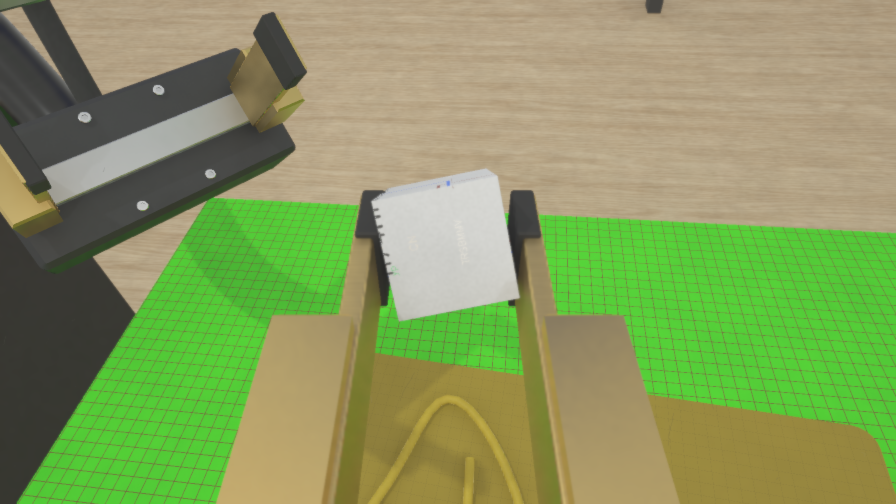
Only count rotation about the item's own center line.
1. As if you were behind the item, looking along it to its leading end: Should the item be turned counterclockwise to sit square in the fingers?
No

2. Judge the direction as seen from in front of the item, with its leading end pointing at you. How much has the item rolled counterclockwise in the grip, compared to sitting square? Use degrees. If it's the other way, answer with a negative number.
-11

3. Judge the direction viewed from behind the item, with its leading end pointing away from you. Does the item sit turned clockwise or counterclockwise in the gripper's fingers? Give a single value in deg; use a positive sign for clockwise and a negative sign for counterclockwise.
-11
